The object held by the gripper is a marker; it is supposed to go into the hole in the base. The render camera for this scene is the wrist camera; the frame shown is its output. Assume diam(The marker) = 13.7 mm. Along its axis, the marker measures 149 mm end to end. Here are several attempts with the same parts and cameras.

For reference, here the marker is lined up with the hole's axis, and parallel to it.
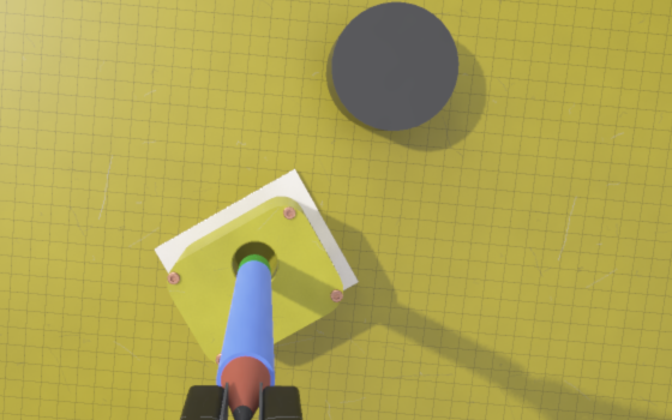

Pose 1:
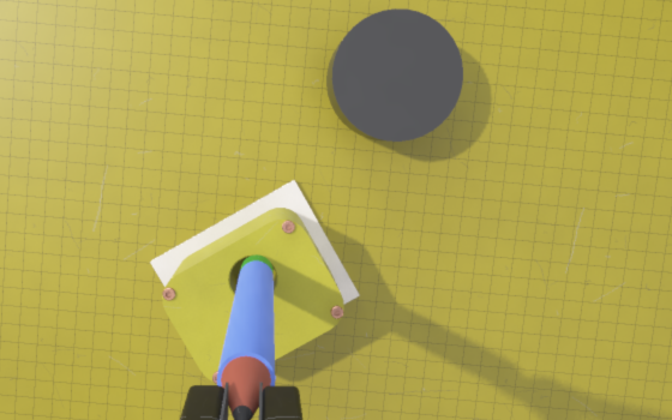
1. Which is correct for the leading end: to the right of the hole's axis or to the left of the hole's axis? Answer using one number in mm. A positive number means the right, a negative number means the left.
2
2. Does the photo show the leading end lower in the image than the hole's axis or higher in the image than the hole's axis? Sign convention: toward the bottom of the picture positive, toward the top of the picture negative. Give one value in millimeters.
-5
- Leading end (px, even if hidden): (256, 270)
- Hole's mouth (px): (253, 279)
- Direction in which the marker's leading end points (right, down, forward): [0.01, -0.09, 1.00]
